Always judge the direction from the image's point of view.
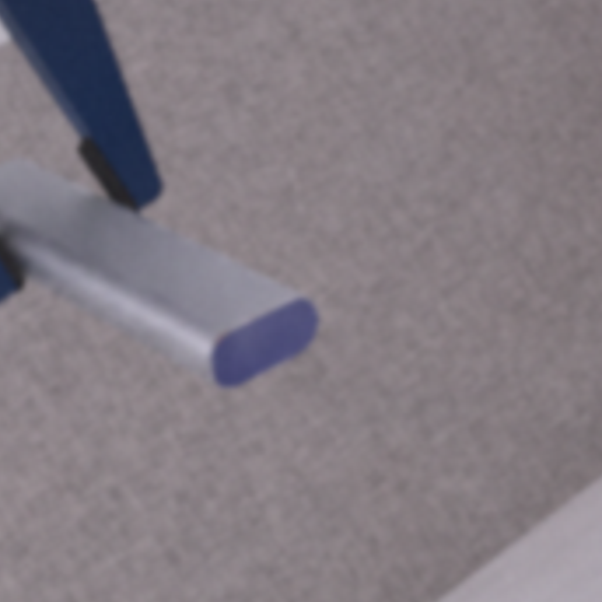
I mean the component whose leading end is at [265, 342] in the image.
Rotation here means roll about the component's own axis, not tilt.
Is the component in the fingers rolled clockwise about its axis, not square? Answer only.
Yes

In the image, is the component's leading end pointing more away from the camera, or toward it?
Toward
